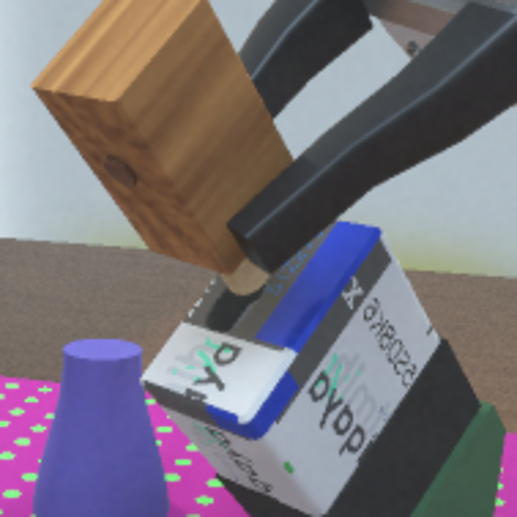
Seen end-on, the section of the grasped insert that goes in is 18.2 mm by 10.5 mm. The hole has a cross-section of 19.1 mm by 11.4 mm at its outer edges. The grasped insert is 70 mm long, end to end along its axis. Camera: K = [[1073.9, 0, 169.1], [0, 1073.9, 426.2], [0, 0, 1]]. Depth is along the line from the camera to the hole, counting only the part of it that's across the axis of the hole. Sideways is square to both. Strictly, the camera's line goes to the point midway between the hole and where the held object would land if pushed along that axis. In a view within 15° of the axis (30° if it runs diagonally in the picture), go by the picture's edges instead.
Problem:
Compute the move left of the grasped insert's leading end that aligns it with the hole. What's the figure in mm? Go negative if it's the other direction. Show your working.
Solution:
Leading end at (258, 267), hole at (235, 301)
Gap along the axis ≈ 6.2 mm
Pushed straight in, it lands at (268, 283)
Its miss has a component of 37.5 px right
Scale that way ≈ 4.02 px/mm
Offset = 37.5 / 4.02 = 9.3 mm
=> +9.3
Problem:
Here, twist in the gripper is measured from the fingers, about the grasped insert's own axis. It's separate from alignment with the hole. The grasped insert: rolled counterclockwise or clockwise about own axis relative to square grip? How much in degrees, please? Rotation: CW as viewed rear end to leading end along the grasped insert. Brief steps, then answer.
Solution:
Across its leading end, its midline runs from (238, 293) to (277, 241)
Square in the fingers, that would run from (232, 290) to (283, 244)
So it's rolled about 14° counterclockwise
=> counterclockwise, 14°
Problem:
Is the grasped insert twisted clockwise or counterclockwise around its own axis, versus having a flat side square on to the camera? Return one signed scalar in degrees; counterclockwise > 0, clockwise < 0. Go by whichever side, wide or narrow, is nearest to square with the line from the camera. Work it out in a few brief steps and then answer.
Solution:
Across its leading end, its midline runs from (238, 293) to (277, 241)
Square to the camera, that would run from (228, 286) to (287, 248)
So it's rolled about 29° counterclockwise
=> +29
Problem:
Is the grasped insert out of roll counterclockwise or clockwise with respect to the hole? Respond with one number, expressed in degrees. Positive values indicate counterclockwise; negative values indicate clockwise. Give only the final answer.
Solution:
-2
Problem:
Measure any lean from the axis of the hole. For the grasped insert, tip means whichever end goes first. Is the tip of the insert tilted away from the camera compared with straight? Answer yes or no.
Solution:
yes
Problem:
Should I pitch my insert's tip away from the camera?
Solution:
No.
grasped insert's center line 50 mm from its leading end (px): (162, 116)
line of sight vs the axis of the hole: 51°
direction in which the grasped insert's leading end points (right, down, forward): [0.46, 0.54, 0.70]
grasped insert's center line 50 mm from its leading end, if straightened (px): (156, 115)
